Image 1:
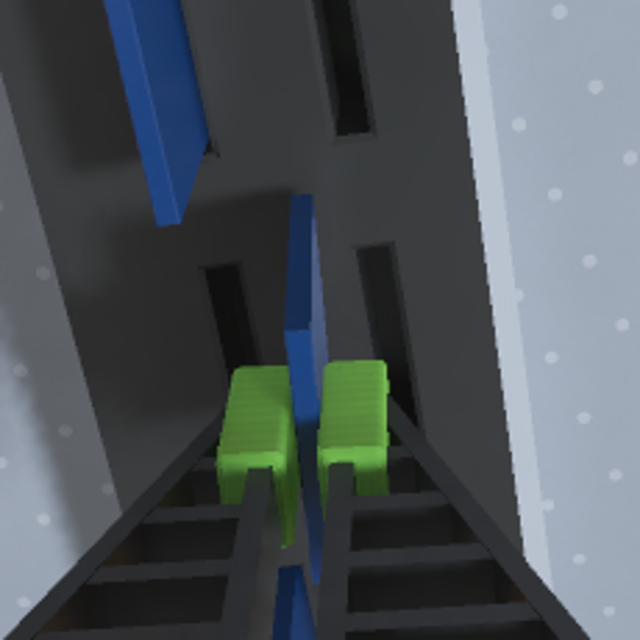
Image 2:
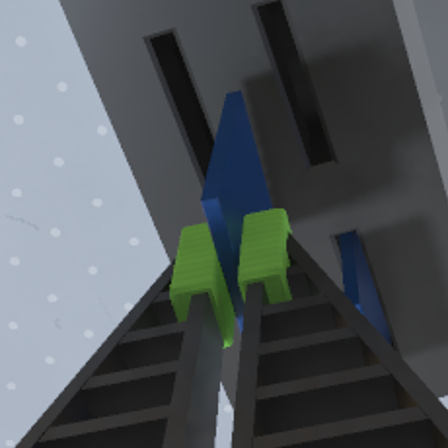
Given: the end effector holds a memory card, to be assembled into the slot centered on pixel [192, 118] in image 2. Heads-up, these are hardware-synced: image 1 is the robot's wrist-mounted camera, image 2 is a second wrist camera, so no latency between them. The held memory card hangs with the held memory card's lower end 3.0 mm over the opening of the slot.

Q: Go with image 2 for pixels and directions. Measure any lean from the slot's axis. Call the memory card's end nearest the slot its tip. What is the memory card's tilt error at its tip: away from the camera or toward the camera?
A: The tip is off by 2° toward the camera.
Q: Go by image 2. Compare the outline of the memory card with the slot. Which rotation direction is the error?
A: Clockwise
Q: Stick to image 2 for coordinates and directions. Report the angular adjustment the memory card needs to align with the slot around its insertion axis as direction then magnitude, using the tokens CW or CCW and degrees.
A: CCW 5
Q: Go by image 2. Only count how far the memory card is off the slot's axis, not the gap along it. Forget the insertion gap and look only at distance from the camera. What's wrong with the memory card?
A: Too far from the camera.
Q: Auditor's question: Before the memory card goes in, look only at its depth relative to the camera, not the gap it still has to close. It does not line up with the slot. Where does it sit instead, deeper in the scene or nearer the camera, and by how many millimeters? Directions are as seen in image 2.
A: Deeper in the scene, 5 mm
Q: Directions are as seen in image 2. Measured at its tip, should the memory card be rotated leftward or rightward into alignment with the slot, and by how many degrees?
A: Leftward, 2°
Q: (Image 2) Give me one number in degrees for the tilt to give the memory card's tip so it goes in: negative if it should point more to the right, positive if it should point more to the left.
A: +2°
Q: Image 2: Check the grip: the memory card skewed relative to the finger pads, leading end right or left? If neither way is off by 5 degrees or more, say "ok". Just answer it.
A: ok
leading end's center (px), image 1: (312, 305)
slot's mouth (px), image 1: (390, 358)
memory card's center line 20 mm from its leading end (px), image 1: (311, 396)
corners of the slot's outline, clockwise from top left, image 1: (355, 251), (388, 247), (423, 458), (392, 462)
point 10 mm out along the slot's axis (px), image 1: (390, 404)
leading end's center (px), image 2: (254, 167)
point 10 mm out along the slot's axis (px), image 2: (185, 146)
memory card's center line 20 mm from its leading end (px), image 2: (243, 237)
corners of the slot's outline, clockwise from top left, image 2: (148, 40), (172, 33), (232, 190), (210, 197)
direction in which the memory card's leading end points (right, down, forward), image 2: [0.00, -0.48, 0.88]
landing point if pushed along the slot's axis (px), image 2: (255, 158)
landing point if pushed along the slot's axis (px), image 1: (314, 293)
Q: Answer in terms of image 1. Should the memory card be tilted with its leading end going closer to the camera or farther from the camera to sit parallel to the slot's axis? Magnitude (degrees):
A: 1 degree closer
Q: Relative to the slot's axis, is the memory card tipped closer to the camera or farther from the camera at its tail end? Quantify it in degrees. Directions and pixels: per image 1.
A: 1 degree closer
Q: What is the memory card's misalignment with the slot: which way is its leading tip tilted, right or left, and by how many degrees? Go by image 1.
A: Left, 2 degrees
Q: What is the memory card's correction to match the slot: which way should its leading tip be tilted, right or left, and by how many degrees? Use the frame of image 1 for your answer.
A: Right, 2 degrees
